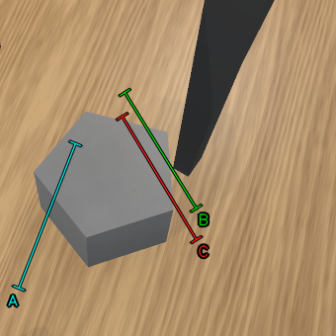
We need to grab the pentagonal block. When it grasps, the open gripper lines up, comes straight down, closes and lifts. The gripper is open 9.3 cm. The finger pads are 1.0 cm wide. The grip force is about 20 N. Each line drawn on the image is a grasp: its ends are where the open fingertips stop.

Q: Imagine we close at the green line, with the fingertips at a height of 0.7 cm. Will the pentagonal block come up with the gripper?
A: No.
